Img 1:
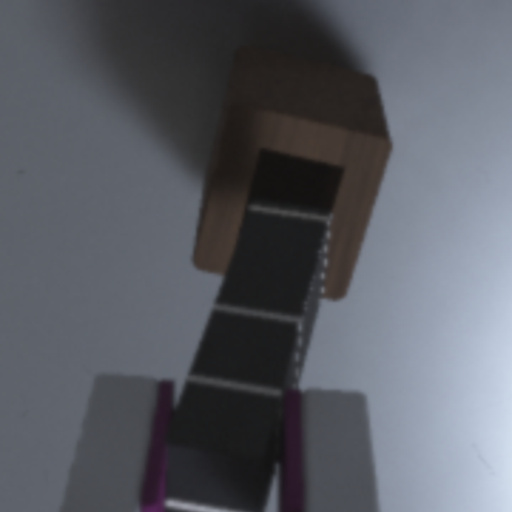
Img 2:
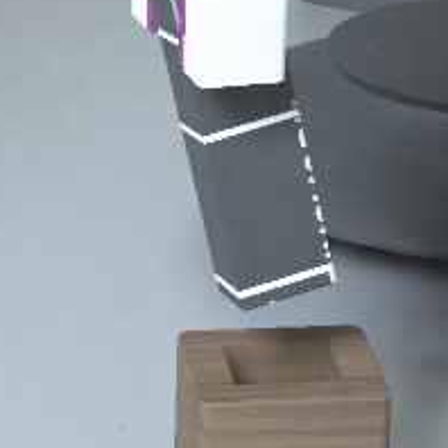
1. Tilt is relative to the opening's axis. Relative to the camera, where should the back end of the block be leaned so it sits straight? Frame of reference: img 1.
Toward the camera
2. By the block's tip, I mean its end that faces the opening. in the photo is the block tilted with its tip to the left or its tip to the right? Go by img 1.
right
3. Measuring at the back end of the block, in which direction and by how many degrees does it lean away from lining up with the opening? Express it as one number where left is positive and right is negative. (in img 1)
+10°
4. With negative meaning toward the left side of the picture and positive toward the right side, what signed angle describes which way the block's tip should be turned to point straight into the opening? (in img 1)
-10°
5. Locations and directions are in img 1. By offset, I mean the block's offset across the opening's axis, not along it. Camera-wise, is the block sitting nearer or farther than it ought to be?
farther
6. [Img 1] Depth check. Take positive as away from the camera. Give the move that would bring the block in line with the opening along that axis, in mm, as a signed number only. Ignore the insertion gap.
-1.2
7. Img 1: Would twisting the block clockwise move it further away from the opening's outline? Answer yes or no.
No
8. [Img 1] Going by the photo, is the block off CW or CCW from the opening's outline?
It's off 10° CCW.
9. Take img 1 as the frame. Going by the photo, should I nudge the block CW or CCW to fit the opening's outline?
Nudge it 10° CW.
